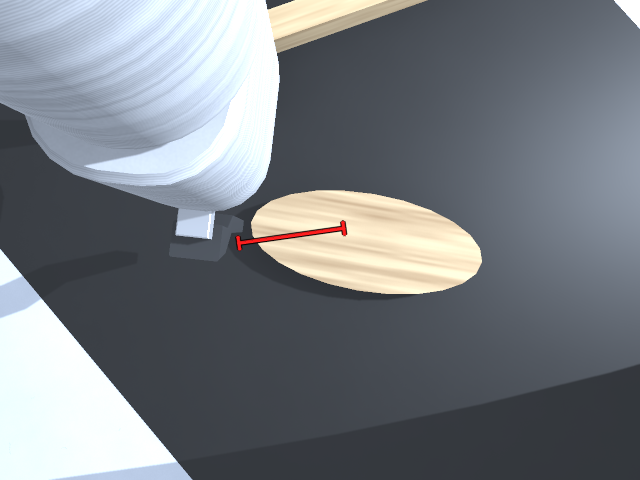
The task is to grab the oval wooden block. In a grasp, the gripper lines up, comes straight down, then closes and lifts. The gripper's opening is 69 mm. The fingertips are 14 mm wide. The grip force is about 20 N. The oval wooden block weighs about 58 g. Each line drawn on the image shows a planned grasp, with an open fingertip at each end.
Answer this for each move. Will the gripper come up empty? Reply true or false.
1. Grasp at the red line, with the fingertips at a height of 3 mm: true
